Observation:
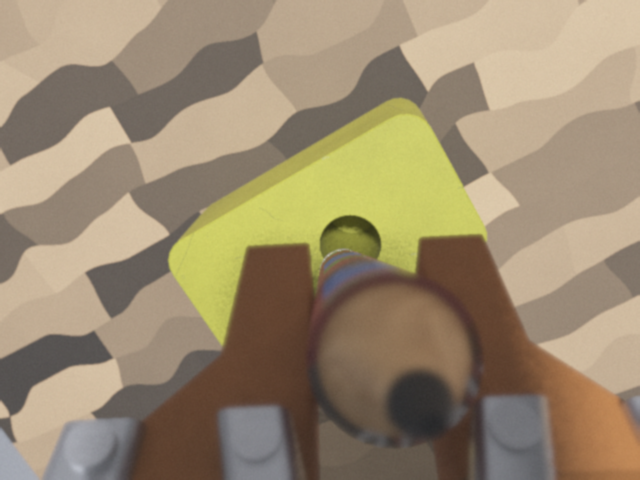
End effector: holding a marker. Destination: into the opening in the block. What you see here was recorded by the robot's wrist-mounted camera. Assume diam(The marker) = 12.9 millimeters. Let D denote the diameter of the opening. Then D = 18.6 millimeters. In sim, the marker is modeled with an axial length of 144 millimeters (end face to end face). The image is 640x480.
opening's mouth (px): (350, 244)
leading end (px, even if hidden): (343, 273)
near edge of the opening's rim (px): (352, 214)
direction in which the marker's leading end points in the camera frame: [0.02, 0.00, 1.00]
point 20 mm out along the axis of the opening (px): (348, 268)
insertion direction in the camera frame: [0.08, -0.31, 0.95]
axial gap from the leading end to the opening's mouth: 23.0 mm
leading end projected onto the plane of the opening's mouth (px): (346, 245)
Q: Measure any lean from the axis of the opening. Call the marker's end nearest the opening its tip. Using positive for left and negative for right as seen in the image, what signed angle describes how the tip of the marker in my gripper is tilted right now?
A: 2°
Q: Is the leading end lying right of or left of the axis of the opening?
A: left
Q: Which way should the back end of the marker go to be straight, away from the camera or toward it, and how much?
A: Away from the camera, 18 degrees.
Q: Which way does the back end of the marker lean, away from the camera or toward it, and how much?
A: Toward the camera, 18 degrees.
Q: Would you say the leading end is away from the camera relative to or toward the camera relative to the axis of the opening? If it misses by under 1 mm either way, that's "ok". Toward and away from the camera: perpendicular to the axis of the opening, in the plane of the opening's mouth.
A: ok
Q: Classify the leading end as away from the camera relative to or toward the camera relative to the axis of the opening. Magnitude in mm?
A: away, 0.5 mm
